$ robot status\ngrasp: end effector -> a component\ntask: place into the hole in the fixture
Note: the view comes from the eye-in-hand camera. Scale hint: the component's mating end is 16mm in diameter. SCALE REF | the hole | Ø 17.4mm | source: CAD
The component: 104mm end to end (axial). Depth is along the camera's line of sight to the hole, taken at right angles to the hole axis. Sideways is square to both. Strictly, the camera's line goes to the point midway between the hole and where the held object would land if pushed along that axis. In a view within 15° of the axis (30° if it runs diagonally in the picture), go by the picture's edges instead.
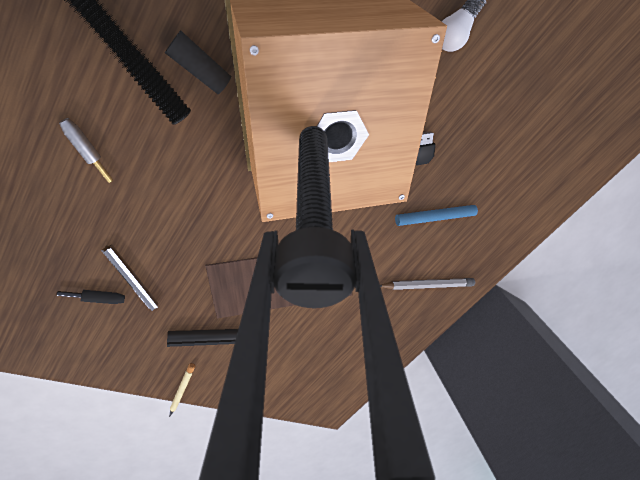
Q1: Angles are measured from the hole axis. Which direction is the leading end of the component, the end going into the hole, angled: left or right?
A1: right

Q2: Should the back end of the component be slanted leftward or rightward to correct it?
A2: It should be slanted rightward.

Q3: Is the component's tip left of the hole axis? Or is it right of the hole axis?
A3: Left

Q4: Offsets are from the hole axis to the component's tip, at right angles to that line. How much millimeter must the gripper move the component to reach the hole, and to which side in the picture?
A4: 13 mm to the right

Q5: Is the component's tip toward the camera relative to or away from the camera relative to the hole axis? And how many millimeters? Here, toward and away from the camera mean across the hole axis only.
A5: Toward, 10 mm

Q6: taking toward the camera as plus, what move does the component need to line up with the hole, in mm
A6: -10 mm
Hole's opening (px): (339, 137)
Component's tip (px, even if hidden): (313, 138)
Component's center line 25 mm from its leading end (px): (313, 163)
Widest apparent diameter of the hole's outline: 31 px
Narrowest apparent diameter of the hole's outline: 25 px
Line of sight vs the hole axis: 34°
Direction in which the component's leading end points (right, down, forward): [-0.02, -0.71, 0.70]
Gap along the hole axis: 3 mm
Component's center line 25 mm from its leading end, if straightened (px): (324, 163)
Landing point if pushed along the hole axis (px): (311, 134)
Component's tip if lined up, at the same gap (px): (340, 141)
